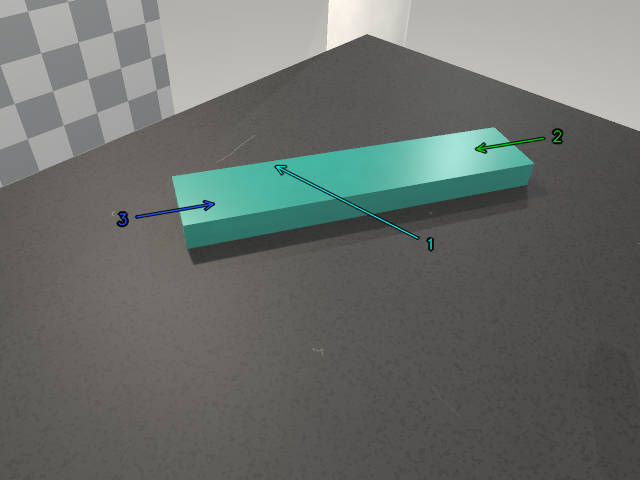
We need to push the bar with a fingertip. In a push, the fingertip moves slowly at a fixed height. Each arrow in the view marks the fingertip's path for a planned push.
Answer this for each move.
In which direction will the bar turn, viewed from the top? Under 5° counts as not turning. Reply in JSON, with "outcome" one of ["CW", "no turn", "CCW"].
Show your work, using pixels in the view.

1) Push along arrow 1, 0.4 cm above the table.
Center of mass: [358, 180]
Path: [417, 238] to [276, 166]
Looking along the push, its line passes 1.7 cm left of the center of mass.
Pushing on the left turns it clockwise.
Answer: {"outcome": "CW"}
